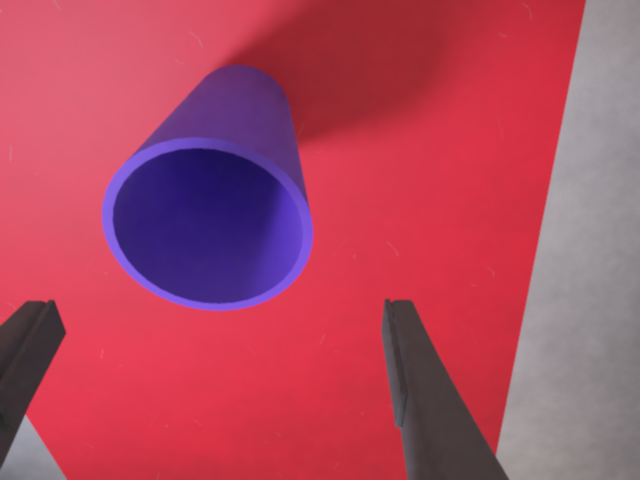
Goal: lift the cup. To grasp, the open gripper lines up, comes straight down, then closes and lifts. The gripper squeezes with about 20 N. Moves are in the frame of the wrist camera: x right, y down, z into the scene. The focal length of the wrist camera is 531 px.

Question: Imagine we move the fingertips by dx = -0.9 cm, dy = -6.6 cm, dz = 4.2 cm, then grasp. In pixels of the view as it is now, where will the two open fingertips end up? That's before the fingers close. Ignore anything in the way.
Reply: (93, 126) and (346, 127)

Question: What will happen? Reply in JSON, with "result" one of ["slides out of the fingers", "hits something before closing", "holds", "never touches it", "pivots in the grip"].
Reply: {"result": "holds"}
